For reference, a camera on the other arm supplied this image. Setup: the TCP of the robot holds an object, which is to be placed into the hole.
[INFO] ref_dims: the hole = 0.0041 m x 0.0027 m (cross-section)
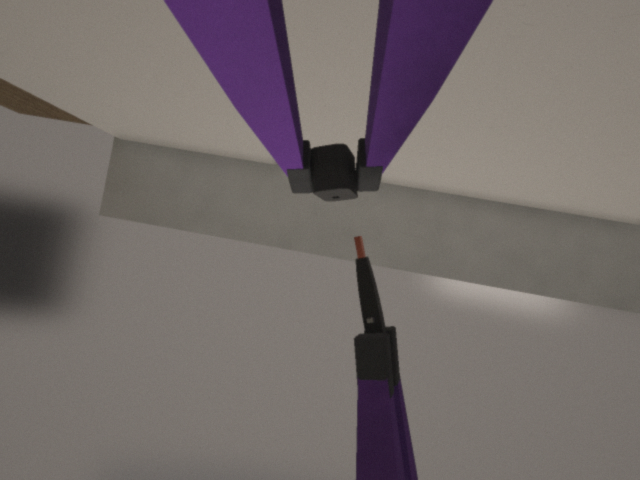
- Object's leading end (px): (357, 236)
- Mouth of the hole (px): (335, 197)
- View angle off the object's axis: 89°
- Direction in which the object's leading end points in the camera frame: [-0.18, -0.98, 0.03]
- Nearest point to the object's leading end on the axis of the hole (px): (338, 238)
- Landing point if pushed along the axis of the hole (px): (354, 195)
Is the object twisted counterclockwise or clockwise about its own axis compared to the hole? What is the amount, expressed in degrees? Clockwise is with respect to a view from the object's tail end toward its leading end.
Can't tell exactly from this view: somewhere between 18° clockwise and 29° counterclockwise. A closer look or another angle would help.
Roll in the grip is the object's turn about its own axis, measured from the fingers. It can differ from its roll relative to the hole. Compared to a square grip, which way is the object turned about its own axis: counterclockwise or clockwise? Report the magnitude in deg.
Hard to tell from this view: somewhere between 42° clockwise and 5° counterclockwise. I'd look again from closer, or from another side.
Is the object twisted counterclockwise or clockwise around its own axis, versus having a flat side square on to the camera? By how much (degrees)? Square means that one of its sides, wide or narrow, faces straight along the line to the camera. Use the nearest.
Unclear from this view: somewhere between 29° clockwise and 18° counterclockwise. I'd look again from closer, or from another side.
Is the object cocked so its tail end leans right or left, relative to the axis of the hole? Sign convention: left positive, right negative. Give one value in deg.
-6
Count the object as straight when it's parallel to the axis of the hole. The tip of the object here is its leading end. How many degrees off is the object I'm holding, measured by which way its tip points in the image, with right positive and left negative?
-6°
